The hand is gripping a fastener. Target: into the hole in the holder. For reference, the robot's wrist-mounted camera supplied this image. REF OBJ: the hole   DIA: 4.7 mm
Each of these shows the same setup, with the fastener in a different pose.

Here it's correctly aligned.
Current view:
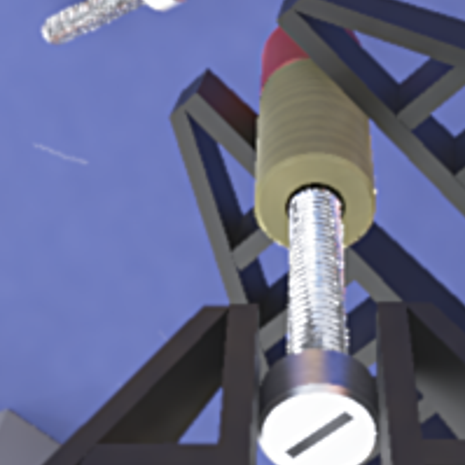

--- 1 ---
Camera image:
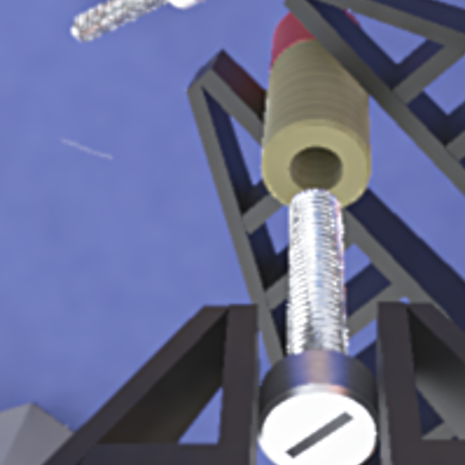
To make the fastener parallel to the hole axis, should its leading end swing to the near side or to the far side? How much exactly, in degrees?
far side, 1°

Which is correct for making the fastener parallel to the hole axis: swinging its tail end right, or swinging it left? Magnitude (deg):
left, 1°

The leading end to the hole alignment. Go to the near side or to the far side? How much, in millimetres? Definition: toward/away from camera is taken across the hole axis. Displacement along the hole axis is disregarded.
far side, 3.1 mm

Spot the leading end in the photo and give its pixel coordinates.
x=315, y=208

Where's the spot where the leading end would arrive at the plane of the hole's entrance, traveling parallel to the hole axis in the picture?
x=317, y=138

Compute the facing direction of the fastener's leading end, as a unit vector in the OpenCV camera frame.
[-0.02, -0.49, 0.87]

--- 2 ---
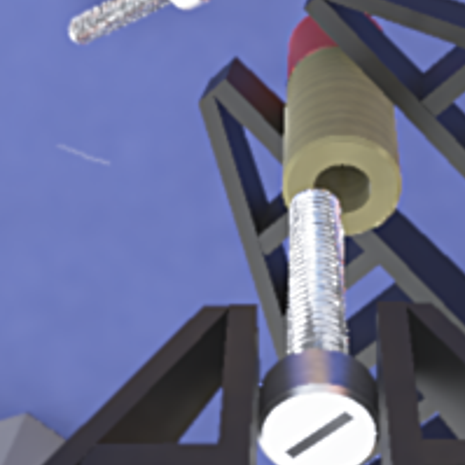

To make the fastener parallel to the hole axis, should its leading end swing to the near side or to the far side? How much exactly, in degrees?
far side, 1°

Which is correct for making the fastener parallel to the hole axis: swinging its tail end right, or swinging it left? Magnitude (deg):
left, 1°

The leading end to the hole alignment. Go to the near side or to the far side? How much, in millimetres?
0.0 mm

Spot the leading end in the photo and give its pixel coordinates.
x=315, y=208

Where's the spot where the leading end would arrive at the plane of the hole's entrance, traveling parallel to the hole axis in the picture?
x=315, y=189

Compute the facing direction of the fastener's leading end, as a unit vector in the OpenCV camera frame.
[-0.02, -0.49, 0.87]

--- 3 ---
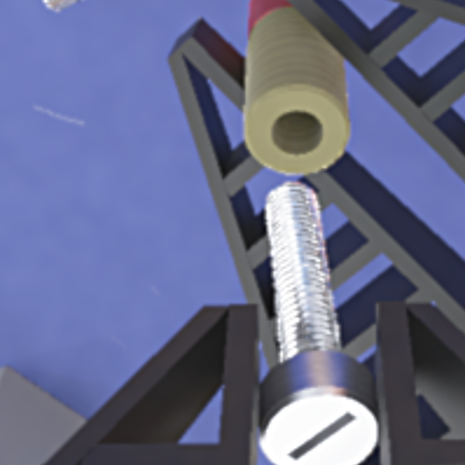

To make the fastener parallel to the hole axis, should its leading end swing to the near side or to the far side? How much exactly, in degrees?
far side, 2°

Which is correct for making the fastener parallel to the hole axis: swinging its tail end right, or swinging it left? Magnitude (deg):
left, 4°

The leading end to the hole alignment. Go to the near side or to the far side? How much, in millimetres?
far side, 3.6 mm

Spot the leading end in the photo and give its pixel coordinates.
x=291, y=201

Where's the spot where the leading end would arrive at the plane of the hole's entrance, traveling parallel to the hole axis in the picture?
x=289, y=97

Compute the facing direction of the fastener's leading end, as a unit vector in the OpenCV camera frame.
[-0.10, -0.52, 0.85]

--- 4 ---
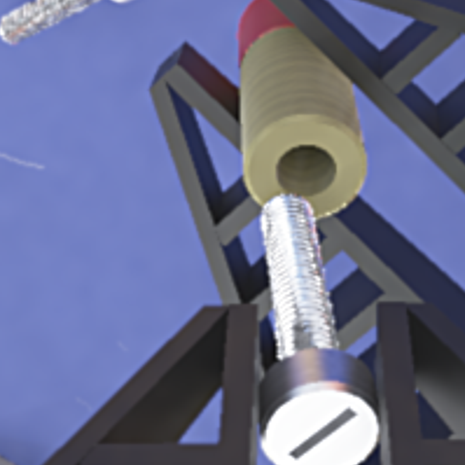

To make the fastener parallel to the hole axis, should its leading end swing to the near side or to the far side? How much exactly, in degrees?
0°

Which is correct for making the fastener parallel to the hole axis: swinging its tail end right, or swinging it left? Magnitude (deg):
left, 2°

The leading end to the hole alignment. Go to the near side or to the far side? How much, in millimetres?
near side, 3.6 mm

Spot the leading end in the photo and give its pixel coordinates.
x=286, y=213

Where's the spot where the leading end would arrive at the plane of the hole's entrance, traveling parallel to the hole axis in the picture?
x=286, y=212

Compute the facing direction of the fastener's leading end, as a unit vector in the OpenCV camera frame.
[-0.12, -0.47, 0.87]

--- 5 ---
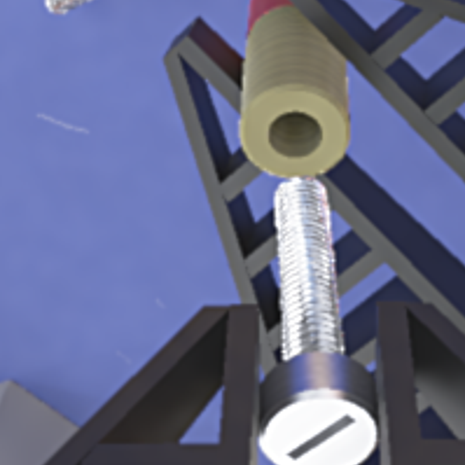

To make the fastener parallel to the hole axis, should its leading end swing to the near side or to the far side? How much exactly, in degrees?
far side, 4°

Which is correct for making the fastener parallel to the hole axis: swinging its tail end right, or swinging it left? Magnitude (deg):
left, 3°

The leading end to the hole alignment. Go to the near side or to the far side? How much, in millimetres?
far side, 1.6 mm

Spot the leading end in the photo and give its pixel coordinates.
x=301, y=195

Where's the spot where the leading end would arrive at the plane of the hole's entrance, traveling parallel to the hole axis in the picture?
x=301, y=118

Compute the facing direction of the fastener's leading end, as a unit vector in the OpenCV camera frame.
[-0.07, -0.55, 0.83]
